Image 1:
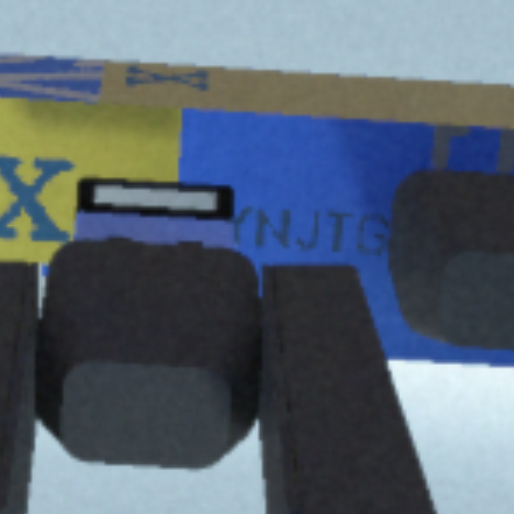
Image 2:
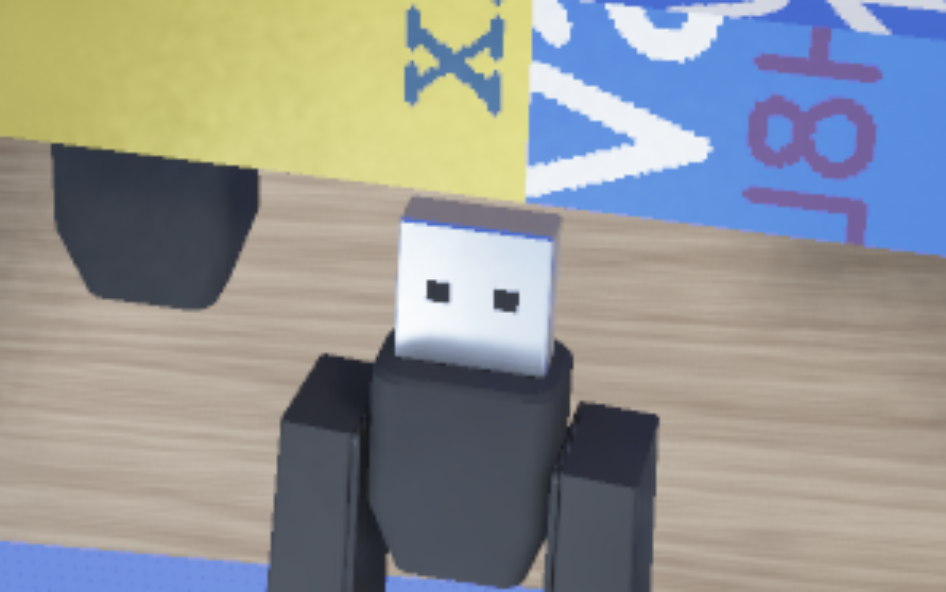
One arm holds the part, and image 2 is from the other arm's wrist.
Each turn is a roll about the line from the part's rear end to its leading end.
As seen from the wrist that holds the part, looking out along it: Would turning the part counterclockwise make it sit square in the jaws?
yes
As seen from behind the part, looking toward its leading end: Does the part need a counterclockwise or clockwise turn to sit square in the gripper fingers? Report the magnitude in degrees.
3° counterclockwise
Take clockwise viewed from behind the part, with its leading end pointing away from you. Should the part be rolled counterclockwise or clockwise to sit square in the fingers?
counterclockwise
